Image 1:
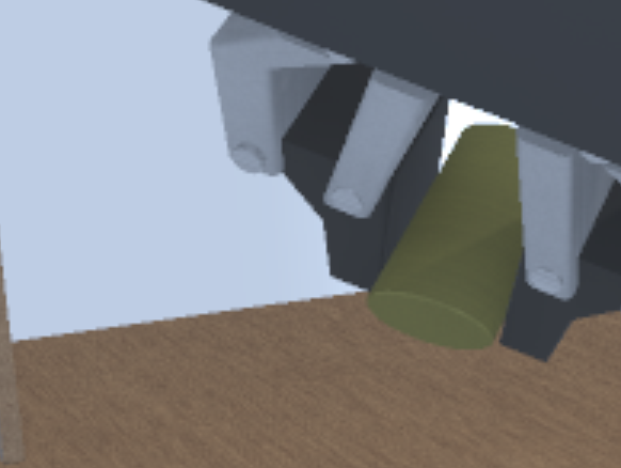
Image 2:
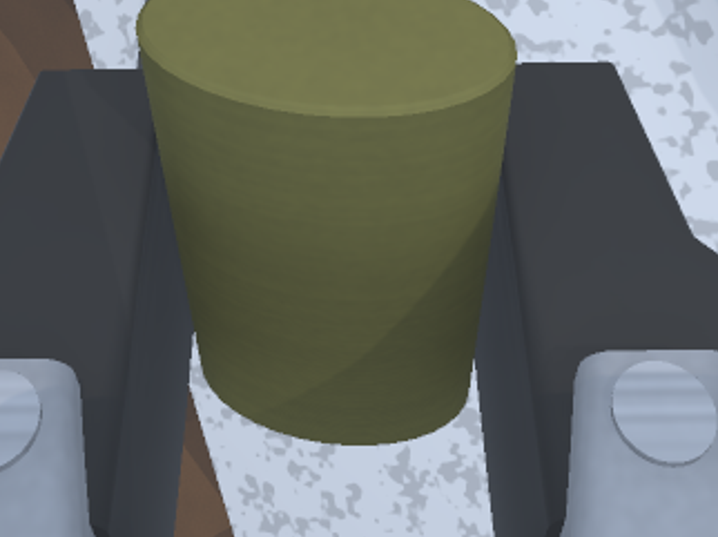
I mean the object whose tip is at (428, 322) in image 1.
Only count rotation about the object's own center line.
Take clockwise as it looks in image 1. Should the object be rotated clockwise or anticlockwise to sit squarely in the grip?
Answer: clockwise

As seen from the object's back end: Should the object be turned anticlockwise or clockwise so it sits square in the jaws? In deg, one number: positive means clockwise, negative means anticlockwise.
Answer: -9

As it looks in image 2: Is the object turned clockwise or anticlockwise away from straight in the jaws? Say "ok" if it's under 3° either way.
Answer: clockwise

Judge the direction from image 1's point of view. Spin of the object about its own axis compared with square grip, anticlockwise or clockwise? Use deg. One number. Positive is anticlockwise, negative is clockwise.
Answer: 9
